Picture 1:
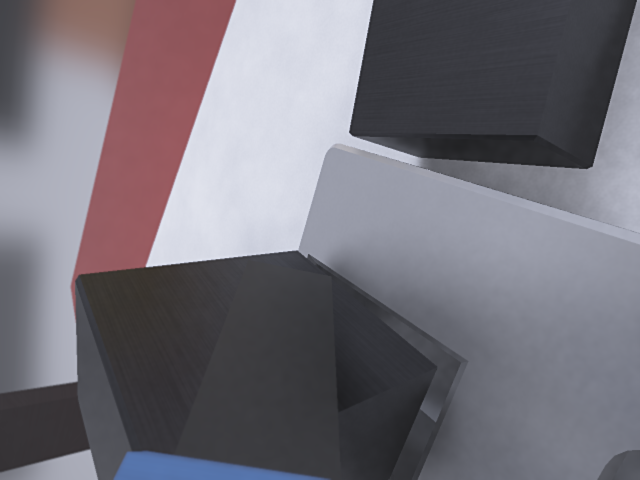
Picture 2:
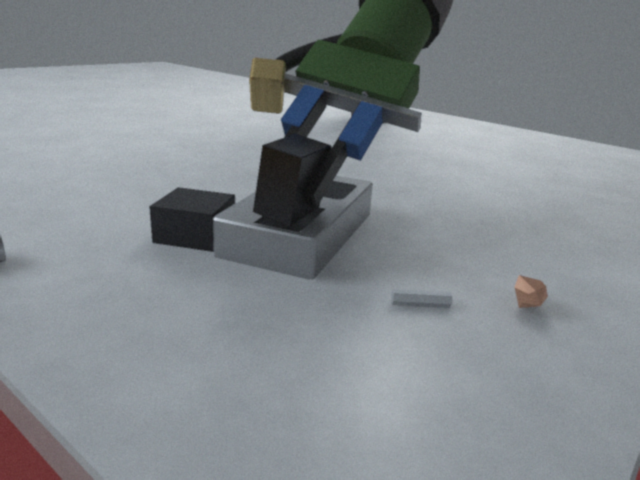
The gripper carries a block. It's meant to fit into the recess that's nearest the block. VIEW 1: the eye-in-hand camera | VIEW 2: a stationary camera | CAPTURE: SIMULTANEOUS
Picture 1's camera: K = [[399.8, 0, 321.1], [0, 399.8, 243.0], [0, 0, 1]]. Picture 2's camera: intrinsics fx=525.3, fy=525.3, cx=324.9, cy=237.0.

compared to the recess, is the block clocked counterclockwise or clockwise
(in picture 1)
clockwise

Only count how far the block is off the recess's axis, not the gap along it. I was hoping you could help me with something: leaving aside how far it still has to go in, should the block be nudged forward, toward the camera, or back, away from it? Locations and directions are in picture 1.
back

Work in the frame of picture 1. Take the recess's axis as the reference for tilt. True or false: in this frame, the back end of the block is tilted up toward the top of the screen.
False

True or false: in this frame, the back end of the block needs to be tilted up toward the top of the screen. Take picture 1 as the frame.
True

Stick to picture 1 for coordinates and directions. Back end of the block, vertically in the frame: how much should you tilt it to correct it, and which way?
6.2°, up

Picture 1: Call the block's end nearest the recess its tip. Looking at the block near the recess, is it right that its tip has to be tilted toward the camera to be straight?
No

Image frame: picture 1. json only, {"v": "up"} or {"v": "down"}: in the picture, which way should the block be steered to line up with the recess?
{"v": "down"}

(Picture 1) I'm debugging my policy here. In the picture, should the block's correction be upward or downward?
Downward
